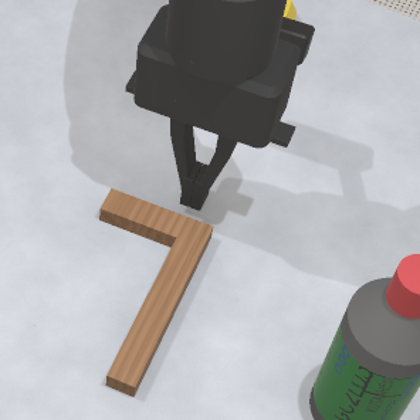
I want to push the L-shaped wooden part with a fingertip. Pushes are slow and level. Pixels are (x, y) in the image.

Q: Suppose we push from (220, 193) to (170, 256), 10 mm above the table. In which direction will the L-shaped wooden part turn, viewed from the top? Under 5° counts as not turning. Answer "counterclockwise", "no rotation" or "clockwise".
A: no rotation
